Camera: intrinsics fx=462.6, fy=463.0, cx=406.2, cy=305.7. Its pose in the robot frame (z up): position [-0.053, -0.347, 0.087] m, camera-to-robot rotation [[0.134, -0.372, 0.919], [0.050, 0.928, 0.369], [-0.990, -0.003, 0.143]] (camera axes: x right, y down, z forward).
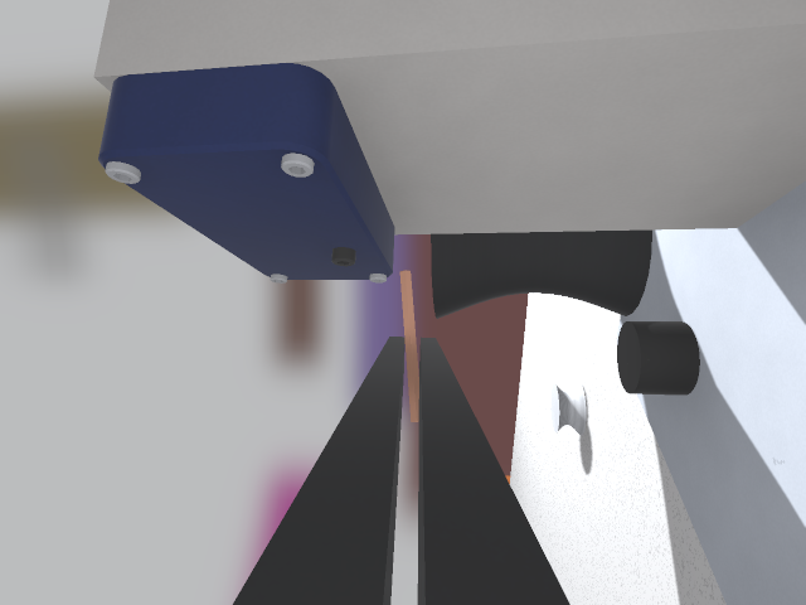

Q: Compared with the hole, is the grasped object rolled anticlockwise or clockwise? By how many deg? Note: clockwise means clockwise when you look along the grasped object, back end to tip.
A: Unclear from this view: somewhere between 16° clockwise and 31° anticlockwise. A closer look or another angle would help.
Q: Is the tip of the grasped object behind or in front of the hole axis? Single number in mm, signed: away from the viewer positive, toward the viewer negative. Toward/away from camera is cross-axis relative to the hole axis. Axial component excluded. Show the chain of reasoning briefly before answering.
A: Tip at [405, 271], hole at [343, 263]
Gap along the axis ≈ 7.8 mm
Pushed straight in, it lands at [406, 242]
Its miss has a component of 24.2 px toward the viewer
Scale that way ≈ 1.17 px/mm
Offset = 24.2 / 1.17 = 20.7 mm
Answer: -20.7
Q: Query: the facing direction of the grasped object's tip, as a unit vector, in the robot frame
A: [0.57, -0.82, 0.11]
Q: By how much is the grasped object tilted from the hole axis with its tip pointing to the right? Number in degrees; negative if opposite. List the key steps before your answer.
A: Tip at [405, 271]
30 mm back along its center line: [414, 392]
If it were straight, that would be at [400, 392]
The difference has a component of 13.2 px to the right
At about 4.19 px/mm, that's 13.2 / 4.19 = 3.2 mm
Its back end leans asin(3.2 / 30) = 6° that way, so its tip points to the left
Answer: -6
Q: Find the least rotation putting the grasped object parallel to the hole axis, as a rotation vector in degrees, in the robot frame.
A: [5, 4, 0]
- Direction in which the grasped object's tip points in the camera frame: [-0.07, -0.97, 0.24]
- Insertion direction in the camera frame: [0.03, -0.98, 0.22]
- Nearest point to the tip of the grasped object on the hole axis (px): [341, 288]
